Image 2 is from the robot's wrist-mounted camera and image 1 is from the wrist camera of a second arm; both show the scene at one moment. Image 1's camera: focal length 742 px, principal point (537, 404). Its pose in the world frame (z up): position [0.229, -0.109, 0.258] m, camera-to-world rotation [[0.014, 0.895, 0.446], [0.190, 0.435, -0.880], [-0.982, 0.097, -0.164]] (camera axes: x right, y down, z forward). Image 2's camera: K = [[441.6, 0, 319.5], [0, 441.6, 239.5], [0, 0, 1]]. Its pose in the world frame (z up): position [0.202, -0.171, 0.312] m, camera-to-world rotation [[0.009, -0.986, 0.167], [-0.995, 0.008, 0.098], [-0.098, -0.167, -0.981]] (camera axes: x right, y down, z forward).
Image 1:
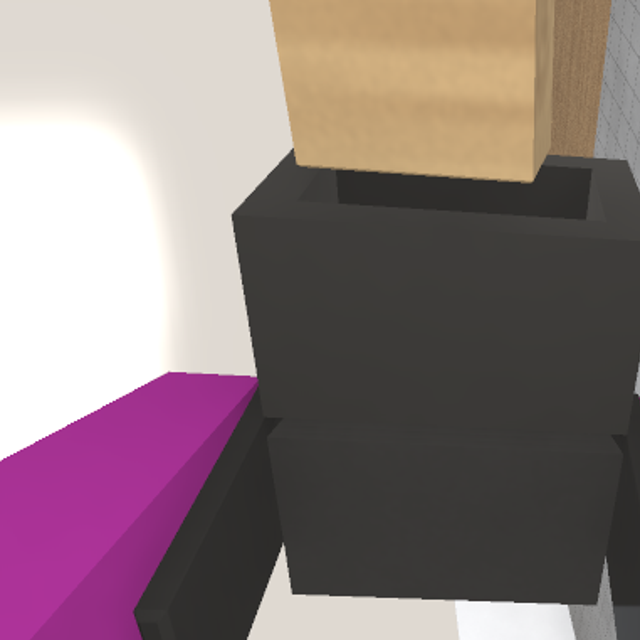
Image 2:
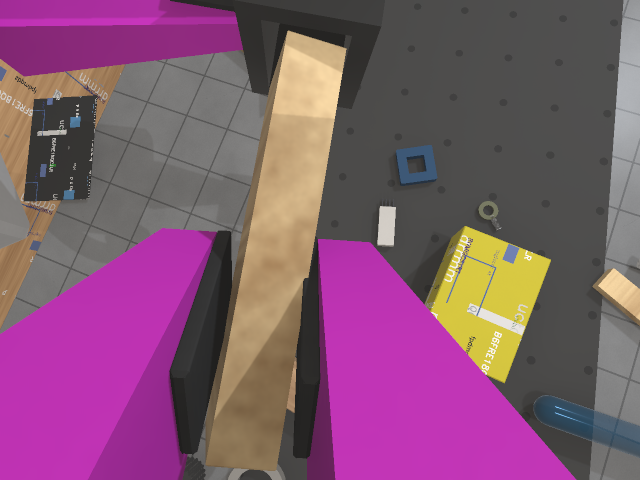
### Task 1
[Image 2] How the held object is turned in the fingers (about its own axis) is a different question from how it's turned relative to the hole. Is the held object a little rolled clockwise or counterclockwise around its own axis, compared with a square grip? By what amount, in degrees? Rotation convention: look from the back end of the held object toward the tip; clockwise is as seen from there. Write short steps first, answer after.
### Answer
Across its tip, its midline runs from (277, 61) to (329, 76)
Square in the fingers, that would run from (277, 64) to (330, 74)
So it's rolled about 10° clockwise
Answer: Clockwise, 10°
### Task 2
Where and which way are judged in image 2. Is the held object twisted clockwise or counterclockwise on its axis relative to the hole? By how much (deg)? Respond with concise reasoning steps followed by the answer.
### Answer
Across its tip, its midline runs from (277, 61) to (329, 76)
Matched to the hole, that would run from (277, 64) to (330, 74)
So it's rolled about 10° clockwise
Answer: Clockwise, 10°
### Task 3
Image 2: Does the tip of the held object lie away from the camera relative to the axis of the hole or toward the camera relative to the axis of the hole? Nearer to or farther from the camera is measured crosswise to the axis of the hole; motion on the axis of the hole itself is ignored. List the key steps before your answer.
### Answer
Image 2: tip at (304, 69), hole at (304, 65)
Image 1: tip at (429, 158), hole at (459, 183)
Let g be the gap along the axis, d the offset away from image 2's camera, and s the offset to the right in image 2
s ≈ 0.0 mm
In image 2 it looks 0.4 mm out along the axis: 0.9 g + 0.44 d = 0.4
In image 1 it looks -2.1 mm across the axis (right is positive): 0.99 d + 0.11 s = -2.1
Solving: g = 1.5 mm, d = -2.1 mm
Answer: Toward
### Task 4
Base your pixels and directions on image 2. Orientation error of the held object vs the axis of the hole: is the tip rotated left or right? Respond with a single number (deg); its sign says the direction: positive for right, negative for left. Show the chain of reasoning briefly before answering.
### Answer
Tip at (304, 69)
50 mm back along its center line: (236, 441)
If it were straight, that would be at (246, 434)
The difference has a component of 8.6 px left
At about 7.95 px/mm, that's 8.6 / 7.95 = 1.1 mm
Its back end leans asin(1.1 / 50) = 1° that way, so its tip points right
Answer: 1
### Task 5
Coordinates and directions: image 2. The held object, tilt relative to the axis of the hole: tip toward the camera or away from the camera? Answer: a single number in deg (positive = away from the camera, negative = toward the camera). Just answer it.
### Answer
3
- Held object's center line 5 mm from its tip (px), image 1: (423, 80)
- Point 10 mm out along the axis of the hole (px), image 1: (461, 23)
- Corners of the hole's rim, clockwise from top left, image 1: (334, 150), (592, 168), (606, 221), (296, 200)
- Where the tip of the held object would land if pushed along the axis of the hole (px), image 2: (305, 58)
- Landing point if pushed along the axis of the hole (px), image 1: (429, 180)
